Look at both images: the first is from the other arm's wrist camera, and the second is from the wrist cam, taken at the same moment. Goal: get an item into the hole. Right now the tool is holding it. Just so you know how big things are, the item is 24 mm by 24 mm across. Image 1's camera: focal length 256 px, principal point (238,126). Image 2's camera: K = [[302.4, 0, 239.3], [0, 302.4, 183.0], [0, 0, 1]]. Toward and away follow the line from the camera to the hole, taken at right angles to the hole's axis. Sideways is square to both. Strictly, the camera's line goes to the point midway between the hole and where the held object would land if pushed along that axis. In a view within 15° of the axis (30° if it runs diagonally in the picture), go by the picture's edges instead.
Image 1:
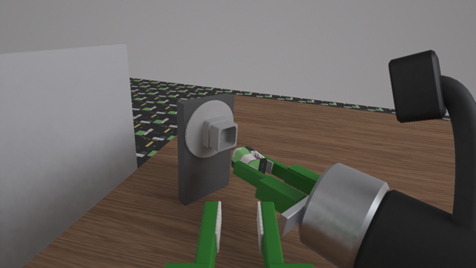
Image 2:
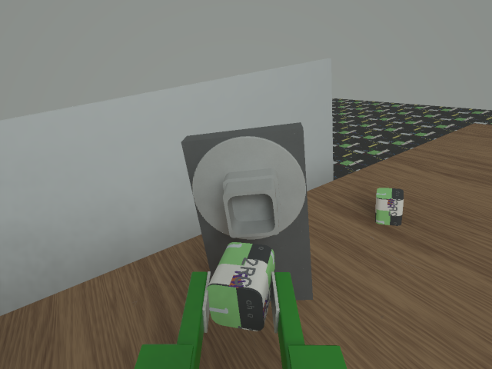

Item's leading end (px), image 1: (241,156)
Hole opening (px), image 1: (228,137)
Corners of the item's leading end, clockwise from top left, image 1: (233,148), (251,145), (248,164), (230,168)
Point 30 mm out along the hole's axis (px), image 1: (246,147)
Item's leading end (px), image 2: (251,262)
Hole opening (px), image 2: (251,214)
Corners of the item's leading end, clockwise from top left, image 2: (225,241), (273,245), (275,283), (231,277)
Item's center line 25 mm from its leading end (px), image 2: (237,301)
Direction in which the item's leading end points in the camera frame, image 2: [0.27, -0.44, 0.86]
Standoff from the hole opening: 23.8 mm
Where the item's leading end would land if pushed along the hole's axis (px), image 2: (253,235)
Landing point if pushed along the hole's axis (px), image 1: (226,148)
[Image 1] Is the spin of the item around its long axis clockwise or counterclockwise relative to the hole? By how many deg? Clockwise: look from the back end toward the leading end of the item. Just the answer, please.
Clockwise, 2.9°
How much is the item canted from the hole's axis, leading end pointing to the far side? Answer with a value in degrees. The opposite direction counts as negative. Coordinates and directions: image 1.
+8.5
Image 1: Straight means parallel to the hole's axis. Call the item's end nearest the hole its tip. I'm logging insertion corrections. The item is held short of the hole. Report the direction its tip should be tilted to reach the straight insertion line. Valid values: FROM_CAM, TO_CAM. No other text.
TO_CAM
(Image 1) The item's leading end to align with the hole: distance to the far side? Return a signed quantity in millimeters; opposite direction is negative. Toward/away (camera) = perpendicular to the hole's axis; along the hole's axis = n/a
-7.3
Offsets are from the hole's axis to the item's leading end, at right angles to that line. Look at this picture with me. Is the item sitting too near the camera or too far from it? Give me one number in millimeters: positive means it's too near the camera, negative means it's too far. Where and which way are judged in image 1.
-7.3 mm
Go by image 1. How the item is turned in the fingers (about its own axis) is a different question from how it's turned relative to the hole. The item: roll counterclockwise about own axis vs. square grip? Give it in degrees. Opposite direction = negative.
+5.7
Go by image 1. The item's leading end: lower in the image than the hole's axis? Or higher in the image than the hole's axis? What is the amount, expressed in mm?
Lower, 11.9 mm
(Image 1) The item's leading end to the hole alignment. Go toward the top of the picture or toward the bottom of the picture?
Up
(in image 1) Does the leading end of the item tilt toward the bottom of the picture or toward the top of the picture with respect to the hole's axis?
Up
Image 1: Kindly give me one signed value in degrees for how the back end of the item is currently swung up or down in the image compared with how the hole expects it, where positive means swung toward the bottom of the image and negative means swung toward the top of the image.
+7.4°
